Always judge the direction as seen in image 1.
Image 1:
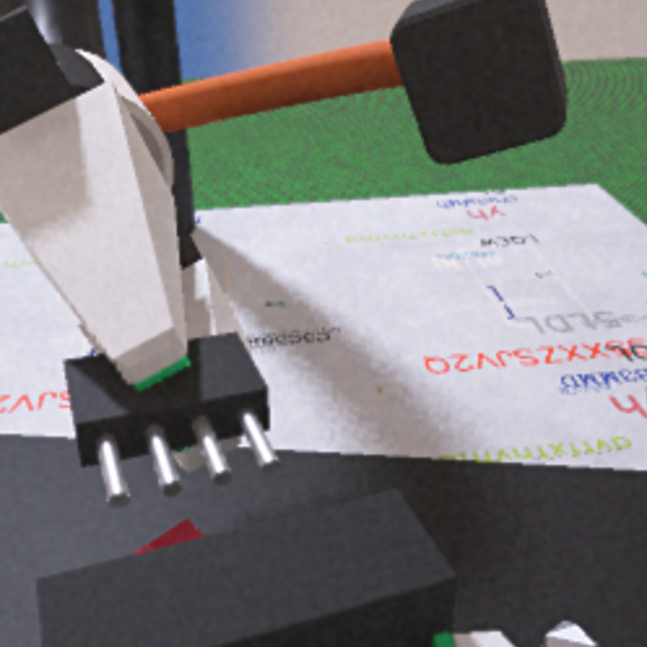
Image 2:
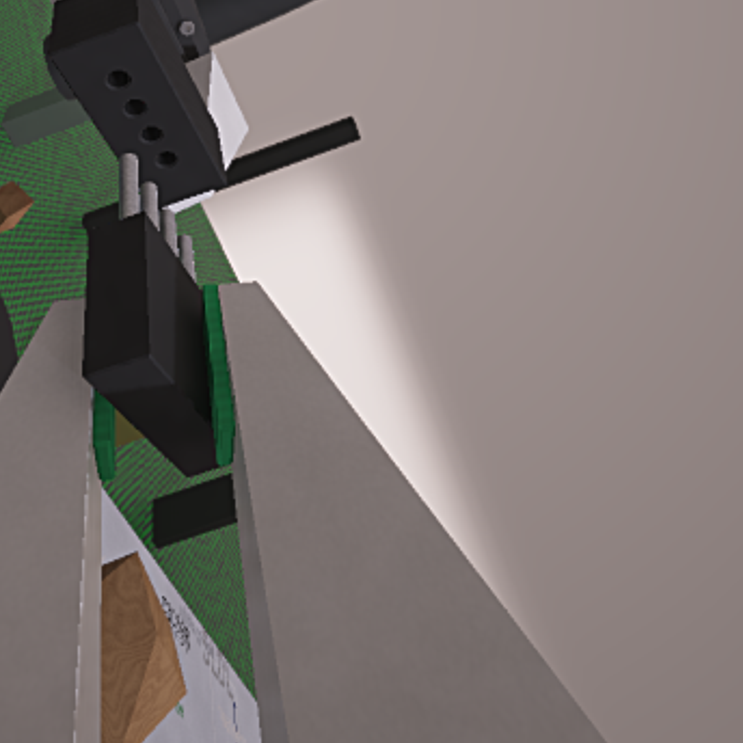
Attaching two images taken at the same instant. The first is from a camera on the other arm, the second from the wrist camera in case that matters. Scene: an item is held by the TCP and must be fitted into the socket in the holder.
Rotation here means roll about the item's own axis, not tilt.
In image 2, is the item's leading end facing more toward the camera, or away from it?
away
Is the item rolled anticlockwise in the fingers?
no
